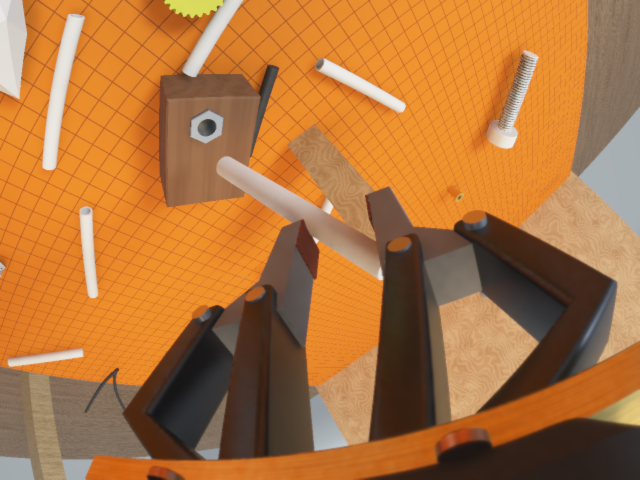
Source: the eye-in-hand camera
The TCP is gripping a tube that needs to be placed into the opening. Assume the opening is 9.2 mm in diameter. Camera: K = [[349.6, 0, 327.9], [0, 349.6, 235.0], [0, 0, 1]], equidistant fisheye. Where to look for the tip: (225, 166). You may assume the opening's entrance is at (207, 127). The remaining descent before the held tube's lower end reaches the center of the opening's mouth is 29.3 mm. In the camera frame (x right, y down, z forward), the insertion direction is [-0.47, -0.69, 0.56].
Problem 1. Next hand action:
Tilt the tube's back end 19.4 degrees left and 5.0 degrees away from the camera, pivoting on its tip. Move the tube 2.6 mm towards the camera. Then guide it straight in.
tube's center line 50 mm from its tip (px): (310, 218)
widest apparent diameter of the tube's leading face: 21 px
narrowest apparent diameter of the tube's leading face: 16 px
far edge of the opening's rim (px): (210, 135)
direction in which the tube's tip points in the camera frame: [-0.72, -0.45, 0.53]
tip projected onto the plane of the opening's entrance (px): (209, 131)
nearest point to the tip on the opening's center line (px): (222, 161)
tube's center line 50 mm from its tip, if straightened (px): (269, 257)
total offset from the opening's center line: 2.6 mm
